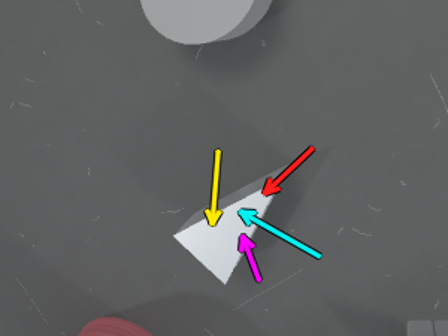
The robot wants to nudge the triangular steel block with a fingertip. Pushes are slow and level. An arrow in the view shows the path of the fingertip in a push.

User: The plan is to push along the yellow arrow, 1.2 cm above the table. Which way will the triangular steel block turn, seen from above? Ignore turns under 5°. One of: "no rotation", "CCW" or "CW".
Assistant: CCW
